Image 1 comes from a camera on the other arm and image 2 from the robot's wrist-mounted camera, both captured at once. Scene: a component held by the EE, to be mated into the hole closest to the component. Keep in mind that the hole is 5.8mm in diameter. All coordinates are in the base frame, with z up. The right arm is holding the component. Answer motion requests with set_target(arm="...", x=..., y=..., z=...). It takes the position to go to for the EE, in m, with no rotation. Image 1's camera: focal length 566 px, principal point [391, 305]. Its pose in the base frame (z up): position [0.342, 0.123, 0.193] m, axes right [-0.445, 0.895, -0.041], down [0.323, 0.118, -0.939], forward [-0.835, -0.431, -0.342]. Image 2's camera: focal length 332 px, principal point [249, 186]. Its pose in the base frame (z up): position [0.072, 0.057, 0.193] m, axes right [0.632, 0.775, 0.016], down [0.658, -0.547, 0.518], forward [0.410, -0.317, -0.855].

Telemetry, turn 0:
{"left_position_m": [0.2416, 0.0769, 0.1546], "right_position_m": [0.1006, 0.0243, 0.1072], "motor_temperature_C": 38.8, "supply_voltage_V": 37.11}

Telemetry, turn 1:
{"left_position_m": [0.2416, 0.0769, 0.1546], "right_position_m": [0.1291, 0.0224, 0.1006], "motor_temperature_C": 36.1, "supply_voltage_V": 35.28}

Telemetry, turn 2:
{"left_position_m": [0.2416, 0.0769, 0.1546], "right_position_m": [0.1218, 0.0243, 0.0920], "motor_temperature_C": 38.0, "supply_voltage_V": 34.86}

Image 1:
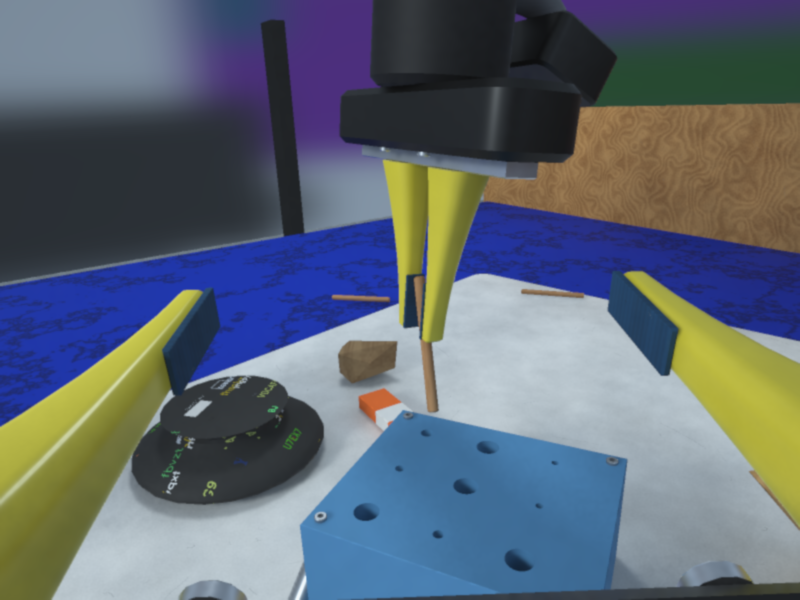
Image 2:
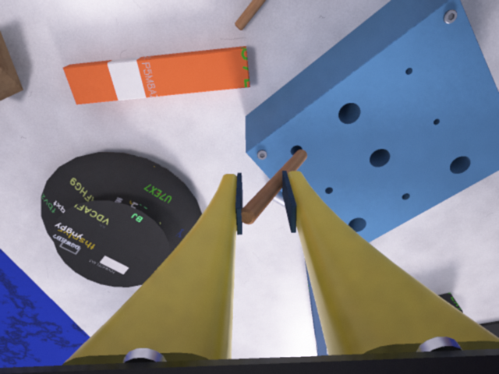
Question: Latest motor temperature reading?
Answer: 38.0 C
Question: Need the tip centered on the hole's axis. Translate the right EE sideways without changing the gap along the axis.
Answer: set_target(arm="right", x=0.1237, y=0.0218, z=0.0920)
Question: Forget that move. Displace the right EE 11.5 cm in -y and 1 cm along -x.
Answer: set_target(arm="right", x=0.1118, y=-0.0907, z=0.0920)
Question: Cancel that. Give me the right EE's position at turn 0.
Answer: [0.1006, 0.0243, 0.1072]
